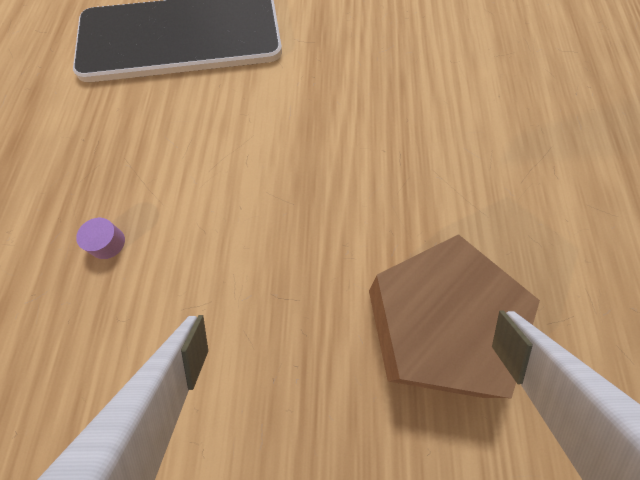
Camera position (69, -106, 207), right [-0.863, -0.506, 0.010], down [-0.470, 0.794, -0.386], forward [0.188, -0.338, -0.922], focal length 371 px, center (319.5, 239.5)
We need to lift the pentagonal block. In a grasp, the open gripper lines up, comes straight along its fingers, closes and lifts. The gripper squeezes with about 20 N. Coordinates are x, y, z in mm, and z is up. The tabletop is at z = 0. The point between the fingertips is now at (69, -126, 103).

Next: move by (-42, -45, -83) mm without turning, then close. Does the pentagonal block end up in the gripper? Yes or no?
Yes
